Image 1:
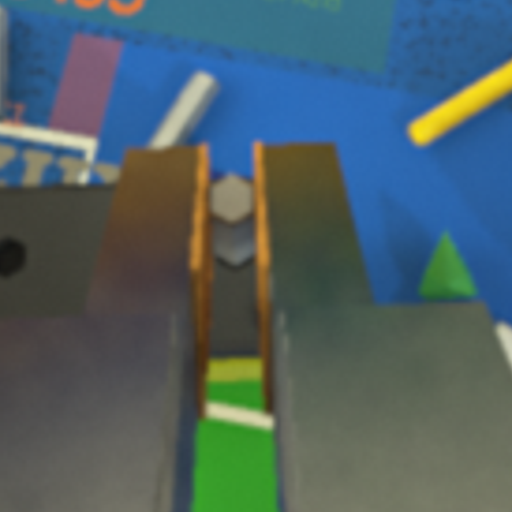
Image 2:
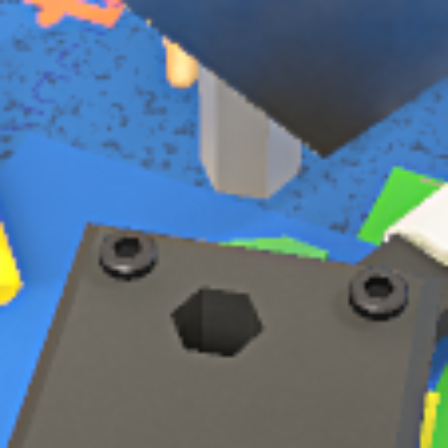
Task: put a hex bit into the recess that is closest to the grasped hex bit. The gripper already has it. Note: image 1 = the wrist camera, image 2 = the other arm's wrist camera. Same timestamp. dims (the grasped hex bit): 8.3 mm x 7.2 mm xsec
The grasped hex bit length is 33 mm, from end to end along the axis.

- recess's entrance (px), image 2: (216, 321)
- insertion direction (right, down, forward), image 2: [0.03, 0.72, 0.69]
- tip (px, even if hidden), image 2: (249, 169)
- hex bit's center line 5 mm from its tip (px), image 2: (250, 124)
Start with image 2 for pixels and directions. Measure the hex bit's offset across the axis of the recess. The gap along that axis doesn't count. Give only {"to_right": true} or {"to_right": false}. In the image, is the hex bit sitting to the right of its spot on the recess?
{"to_right": true}
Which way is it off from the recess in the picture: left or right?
Right
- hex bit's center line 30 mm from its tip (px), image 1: (232, 203)
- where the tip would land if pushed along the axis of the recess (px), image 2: (246, 324)
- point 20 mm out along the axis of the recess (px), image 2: (217, 162)
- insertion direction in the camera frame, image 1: [-0.02, 0.40, 0.92]
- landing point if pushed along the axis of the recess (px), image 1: (237, 262)
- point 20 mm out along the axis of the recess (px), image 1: (233, 228)
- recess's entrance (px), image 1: (235, 249)
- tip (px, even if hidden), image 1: (235, 242)
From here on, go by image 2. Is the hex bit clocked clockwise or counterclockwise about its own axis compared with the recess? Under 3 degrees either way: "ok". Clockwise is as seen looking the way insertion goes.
ok
